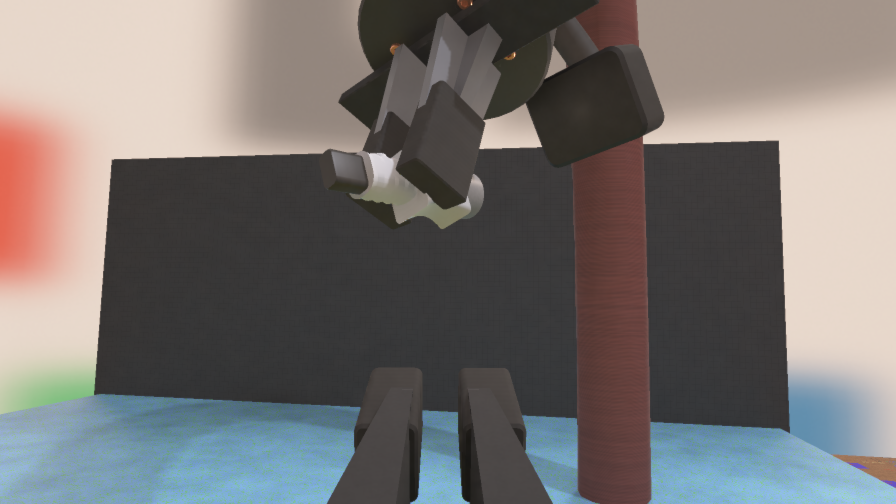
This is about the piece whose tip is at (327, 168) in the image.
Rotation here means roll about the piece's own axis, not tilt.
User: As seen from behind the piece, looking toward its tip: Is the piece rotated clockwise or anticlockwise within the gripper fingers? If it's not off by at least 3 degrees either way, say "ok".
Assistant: Clockwise
